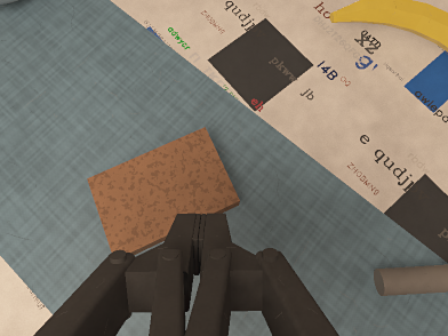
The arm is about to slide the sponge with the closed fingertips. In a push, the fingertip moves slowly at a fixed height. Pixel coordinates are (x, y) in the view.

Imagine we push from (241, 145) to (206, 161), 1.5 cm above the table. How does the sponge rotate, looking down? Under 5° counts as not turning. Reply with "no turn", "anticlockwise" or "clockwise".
no turn
